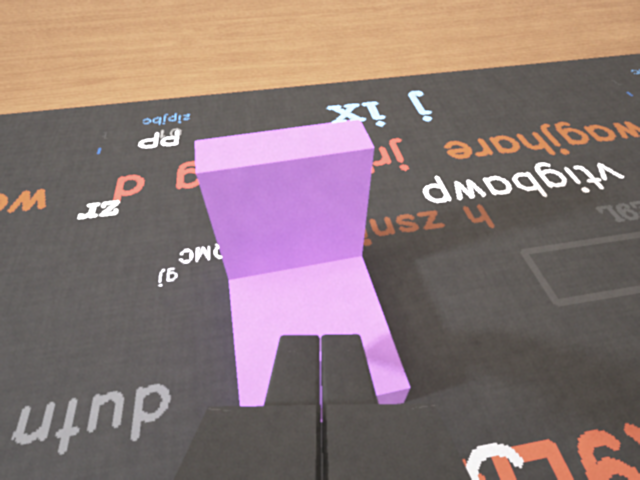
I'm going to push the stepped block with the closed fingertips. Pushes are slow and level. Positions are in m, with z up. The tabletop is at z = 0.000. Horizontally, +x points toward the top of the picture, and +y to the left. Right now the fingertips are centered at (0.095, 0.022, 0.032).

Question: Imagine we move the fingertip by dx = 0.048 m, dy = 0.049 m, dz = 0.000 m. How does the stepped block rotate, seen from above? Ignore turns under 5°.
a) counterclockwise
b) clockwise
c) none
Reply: b
